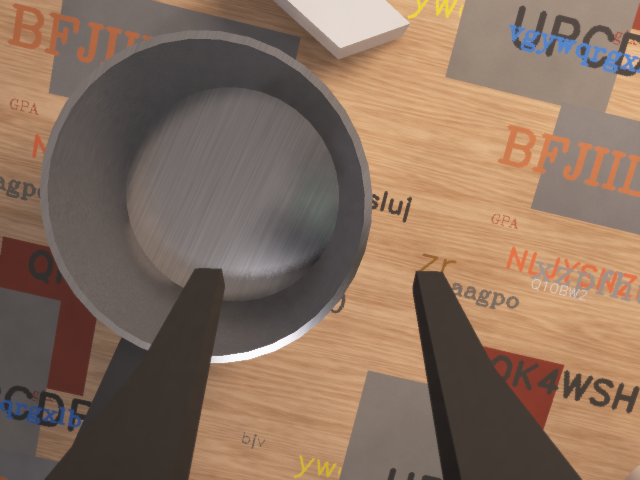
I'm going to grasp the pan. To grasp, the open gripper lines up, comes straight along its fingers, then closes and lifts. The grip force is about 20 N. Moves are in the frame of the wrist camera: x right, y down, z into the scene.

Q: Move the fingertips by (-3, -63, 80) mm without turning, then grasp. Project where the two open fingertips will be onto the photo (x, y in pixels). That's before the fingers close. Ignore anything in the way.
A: (252, 120) and (369, 122)

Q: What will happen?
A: It slips out of the fingers as they lift.
